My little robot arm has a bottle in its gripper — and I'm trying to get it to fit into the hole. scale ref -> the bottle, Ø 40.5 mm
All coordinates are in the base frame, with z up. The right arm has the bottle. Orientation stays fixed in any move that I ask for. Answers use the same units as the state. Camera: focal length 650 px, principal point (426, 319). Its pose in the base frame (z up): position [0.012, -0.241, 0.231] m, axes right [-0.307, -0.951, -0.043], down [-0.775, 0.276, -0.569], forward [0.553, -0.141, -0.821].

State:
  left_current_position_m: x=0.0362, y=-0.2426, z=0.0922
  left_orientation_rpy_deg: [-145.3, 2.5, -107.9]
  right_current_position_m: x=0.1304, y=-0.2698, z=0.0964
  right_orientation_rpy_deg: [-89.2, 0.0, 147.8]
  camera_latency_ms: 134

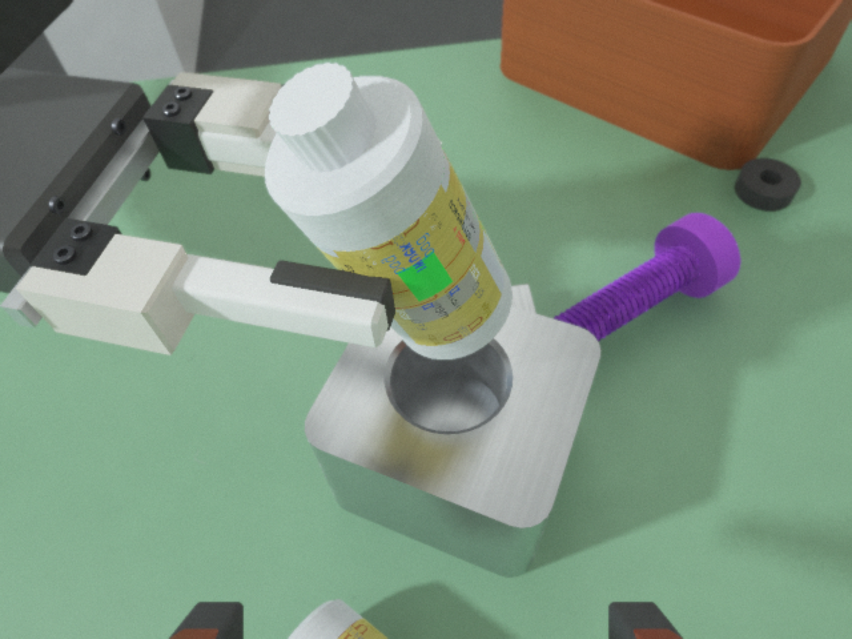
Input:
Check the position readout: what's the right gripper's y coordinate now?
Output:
-0.2698 m
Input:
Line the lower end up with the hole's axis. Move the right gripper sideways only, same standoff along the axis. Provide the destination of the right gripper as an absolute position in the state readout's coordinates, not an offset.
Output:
x=0.1197, y=-0.2635, z=0.0964
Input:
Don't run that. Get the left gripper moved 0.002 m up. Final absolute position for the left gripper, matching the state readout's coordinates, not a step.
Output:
x=0.0362, y=-0.2426, z=0.0942
